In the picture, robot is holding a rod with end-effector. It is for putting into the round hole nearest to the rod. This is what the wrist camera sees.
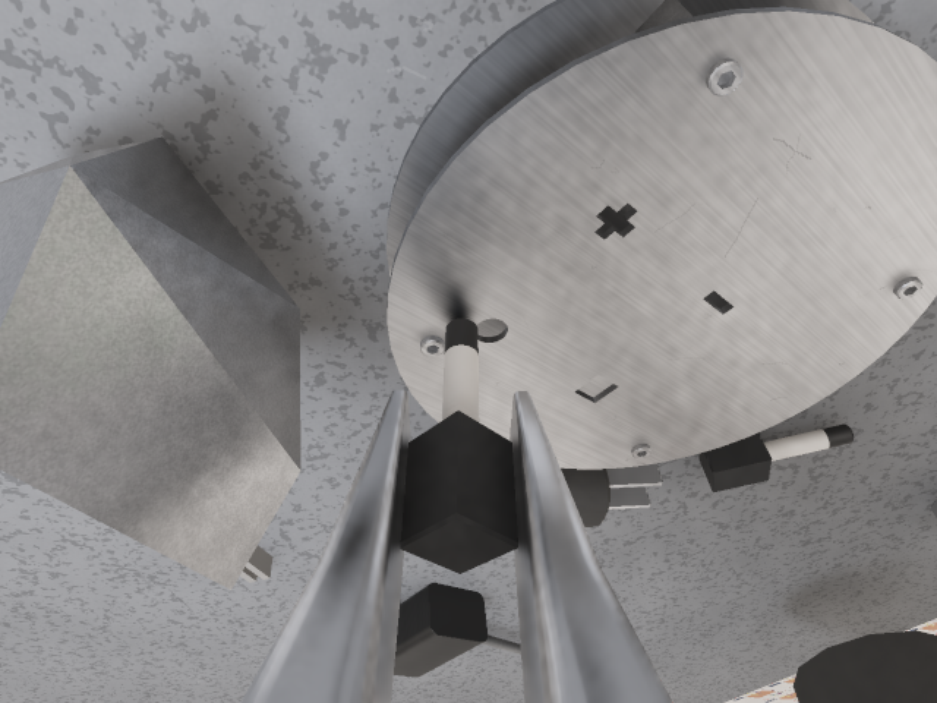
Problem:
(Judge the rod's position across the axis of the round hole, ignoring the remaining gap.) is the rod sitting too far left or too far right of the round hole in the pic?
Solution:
too far left
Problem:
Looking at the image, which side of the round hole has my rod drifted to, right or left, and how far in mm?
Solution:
Left, 5 mm
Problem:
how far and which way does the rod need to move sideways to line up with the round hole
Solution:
5 mm right
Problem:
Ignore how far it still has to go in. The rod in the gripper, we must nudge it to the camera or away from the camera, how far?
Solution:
Away from the camera, 3 mm.
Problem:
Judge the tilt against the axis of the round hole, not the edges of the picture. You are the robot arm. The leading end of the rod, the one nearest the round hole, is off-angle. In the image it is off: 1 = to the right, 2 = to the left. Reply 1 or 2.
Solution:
1
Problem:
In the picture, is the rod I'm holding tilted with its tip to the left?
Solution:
No
